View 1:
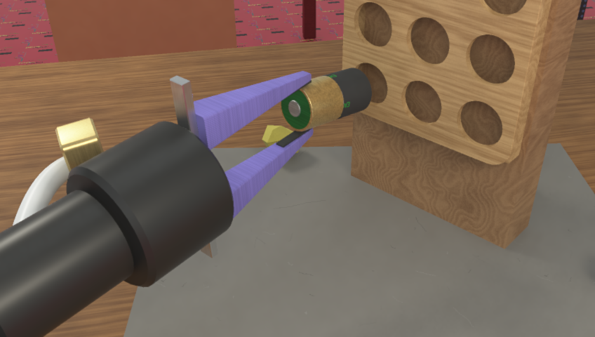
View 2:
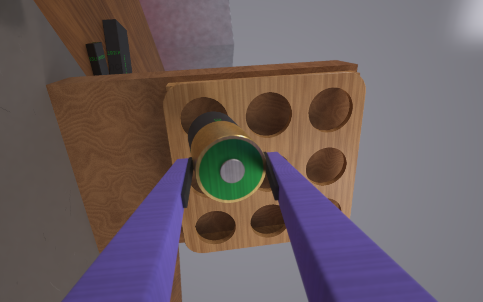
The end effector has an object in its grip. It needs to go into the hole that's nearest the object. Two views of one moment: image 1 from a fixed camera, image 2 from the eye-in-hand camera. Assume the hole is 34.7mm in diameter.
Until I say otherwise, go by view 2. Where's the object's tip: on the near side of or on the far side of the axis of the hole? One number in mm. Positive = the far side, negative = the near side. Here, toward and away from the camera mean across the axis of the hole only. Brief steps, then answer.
View 2: tip at (213, 136), hole at (204, 121)
View 1: tip at (355, 89), hole at (369, 84)
Let g be the gap along the axis, d the offset away from view 2's camera, and s the offset to the right in view 2
s ≈ 5.4 mm
In view 2 it looks 10.0 mm out along the axis: 0.28 g + 0.96 d - 0.04 s = 10.0
In view 1 it looks 10.9 mm out along the axis: 0.69 g - 0.55 d - 0.48 s = 10.9
Solving: g = 22.7 mm, d = 4.0 mm
Final answer: 4.0
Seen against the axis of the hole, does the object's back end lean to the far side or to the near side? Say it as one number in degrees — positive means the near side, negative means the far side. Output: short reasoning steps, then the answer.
Tip at (213, 136)
50 mm back along its center line: (227, 162)
If it were straight, that would be at (216, 170)
The difference has a component of 7.1 px to the near side
At about 1.85 px/mm, that's 7.1 / 1.85 = 3.8 mm
Its back end leans asin(3.8 / 50) = 4° that way, so its tip points to the far side
Final answer: 4
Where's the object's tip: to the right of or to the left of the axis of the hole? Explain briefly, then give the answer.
Tip at (213, 136), hole at (204, 121)
Gap along the axis ≈ 22.7 mm
Pushed straight in, it lands at (212, 126)
Its miss has a component of 7.5 px right
Scale that way ≈ 1.39 px/mm
Offset = 7.5 / 1.39 = 5.4 mm
Final answer: right
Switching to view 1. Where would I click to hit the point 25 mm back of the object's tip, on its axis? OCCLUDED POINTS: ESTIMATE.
(331, 97)
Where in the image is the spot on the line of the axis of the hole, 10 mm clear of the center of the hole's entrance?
(361, 88)
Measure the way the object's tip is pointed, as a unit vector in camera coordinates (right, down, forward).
[0.73, -0.29, 0.62]
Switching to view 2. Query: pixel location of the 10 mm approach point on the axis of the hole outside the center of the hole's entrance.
(204, 125)
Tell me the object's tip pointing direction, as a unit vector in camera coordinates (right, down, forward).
[-0.23, -0.30, 0.92]
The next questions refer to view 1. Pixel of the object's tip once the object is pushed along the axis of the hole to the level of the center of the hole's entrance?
(373, 79)
